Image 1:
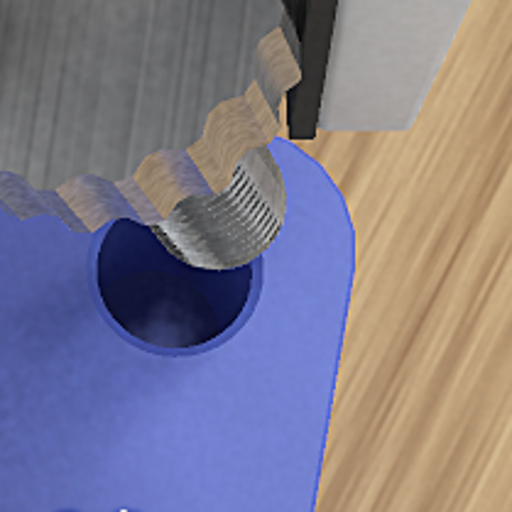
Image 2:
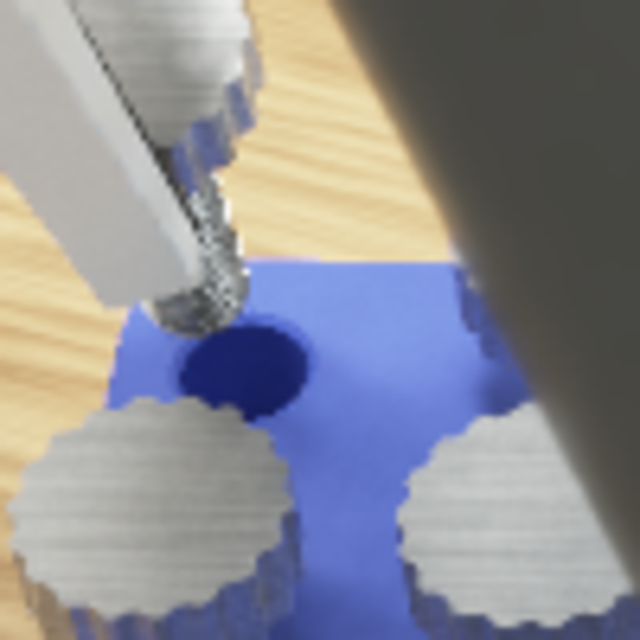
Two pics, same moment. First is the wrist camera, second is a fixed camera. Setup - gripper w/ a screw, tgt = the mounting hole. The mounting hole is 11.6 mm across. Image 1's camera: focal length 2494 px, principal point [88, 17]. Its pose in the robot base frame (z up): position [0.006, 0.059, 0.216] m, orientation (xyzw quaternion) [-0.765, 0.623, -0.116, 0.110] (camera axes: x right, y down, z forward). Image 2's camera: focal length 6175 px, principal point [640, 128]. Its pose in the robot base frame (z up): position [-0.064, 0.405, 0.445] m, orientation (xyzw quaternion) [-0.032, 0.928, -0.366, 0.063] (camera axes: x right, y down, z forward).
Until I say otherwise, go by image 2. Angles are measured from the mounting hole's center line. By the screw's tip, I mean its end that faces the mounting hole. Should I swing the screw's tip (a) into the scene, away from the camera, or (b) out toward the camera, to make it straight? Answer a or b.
b

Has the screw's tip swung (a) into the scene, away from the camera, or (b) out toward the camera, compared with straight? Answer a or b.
a

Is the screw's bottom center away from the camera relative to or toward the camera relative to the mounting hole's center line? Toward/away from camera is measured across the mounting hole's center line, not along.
away

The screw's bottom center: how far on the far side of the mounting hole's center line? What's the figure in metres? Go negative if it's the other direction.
0.003

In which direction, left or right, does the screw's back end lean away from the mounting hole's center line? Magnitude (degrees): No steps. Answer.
3 degrees left

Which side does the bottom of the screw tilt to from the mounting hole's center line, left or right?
right

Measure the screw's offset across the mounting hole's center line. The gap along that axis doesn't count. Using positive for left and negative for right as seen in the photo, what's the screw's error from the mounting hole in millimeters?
+3 mm

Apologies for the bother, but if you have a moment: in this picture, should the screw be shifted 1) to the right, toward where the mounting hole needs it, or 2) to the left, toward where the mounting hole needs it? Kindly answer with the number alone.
1
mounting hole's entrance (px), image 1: [175, 268]
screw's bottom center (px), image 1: [220, 205]
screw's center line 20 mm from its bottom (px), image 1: [166, 123]
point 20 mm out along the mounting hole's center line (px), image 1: [197, 203]
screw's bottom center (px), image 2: [196, 291]
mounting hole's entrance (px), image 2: [243, 367]
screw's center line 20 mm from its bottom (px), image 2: [159, 187]
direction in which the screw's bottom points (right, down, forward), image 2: [0.10, 0.47, 0.88]
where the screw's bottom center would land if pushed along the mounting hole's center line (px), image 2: [209, 349]
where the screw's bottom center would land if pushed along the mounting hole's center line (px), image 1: [210, 230]

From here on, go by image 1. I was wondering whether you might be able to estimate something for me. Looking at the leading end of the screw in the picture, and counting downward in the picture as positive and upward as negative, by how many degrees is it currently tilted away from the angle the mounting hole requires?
+2°

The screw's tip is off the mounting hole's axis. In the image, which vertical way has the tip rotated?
Down

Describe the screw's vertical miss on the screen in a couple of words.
Too far up

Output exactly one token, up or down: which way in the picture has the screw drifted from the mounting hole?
up
